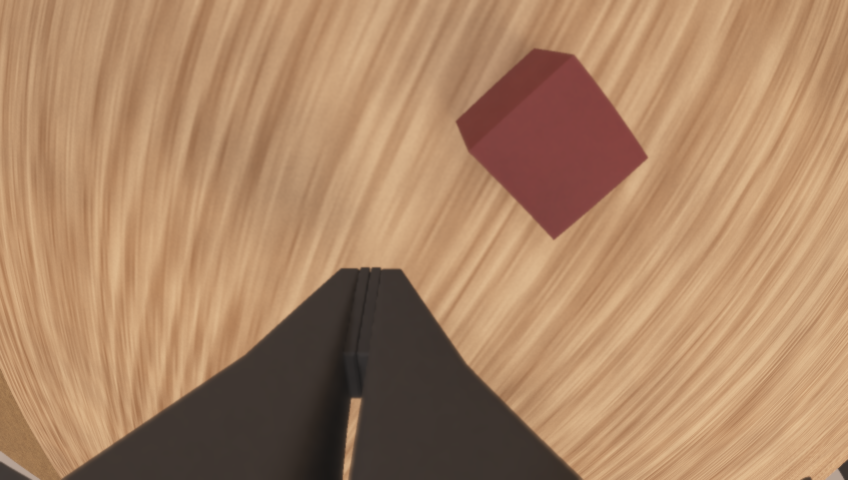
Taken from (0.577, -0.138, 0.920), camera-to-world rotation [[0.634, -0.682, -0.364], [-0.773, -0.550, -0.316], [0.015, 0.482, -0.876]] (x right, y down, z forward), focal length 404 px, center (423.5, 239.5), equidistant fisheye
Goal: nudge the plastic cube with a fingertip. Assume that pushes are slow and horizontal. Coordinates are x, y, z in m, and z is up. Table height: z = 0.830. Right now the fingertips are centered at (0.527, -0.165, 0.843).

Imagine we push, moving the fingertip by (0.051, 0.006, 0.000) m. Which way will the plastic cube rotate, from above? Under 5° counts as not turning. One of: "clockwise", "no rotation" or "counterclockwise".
clockwise

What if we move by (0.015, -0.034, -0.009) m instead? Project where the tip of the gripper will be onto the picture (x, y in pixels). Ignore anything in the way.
(513, 297)
